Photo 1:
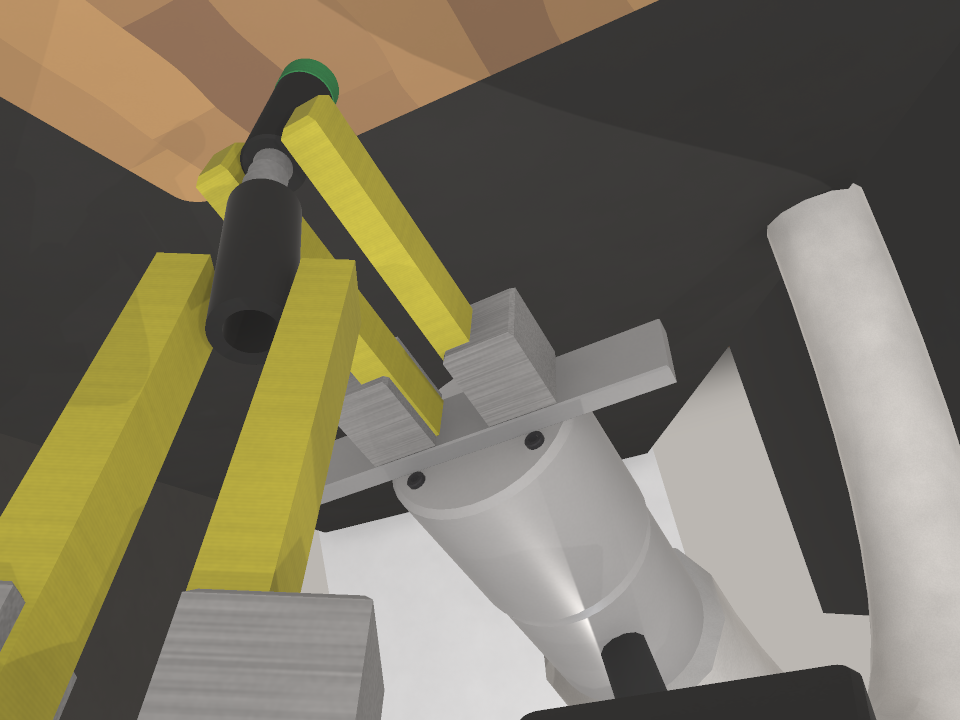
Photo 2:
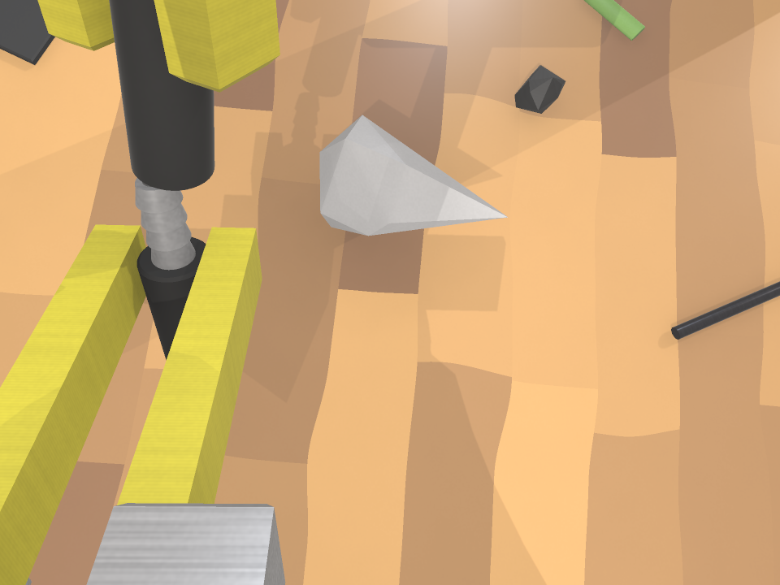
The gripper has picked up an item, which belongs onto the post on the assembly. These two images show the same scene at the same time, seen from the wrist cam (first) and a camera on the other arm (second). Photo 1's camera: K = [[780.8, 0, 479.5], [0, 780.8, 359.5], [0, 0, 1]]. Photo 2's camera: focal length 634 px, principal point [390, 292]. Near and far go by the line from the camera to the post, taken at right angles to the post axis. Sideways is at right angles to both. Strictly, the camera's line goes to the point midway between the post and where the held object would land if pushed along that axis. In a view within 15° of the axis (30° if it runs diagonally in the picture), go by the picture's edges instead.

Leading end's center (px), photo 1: [264, 210]
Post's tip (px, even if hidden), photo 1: [252, 210]
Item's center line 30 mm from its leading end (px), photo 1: [253, 312]
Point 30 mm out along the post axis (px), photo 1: [205, 311]
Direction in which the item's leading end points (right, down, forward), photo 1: [-0.15, -0.67, 0.73]
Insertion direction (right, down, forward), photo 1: [0.03, -0.67, 0.74]
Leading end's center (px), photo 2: [173, 166]
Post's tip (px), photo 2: [154, 180]
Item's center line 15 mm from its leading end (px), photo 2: [168, 86]
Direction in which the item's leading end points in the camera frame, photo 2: [-0.19, 0.65, 0.73]
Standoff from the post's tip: 2.9 mm
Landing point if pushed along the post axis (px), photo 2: [177, 180]
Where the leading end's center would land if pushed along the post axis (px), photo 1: [268, 202]
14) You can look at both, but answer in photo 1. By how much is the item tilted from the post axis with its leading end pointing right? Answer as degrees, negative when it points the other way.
-9
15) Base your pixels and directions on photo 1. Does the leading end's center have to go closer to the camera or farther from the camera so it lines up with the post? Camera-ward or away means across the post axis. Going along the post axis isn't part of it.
Farther
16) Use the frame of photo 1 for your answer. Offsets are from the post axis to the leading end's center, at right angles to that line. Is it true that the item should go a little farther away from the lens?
Yes
